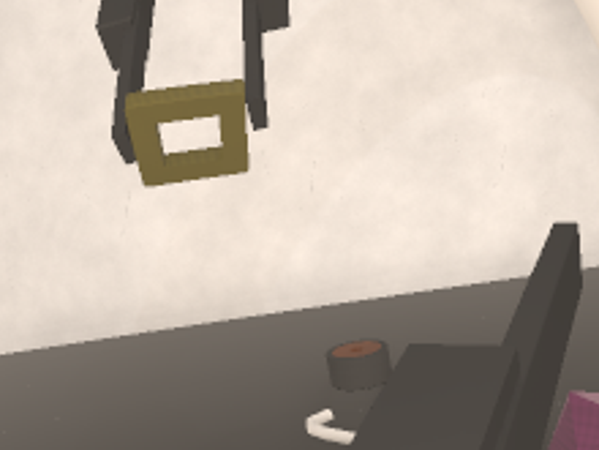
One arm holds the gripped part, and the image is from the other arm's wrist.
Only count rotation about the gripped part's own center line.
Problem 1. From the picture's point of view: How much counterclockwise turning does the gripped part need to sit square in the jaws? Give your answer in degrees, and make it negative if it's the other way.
10
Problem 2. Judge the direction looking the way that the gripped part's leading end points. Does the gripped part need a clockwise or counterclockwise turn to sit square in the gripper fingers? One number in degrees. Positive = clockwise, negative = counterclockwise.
10
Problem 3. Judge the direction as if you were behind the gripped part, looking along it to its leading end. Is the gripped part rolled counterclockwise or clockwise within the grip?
Counterclockwise
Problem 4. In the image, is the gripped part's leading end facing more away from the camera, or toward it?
Toward
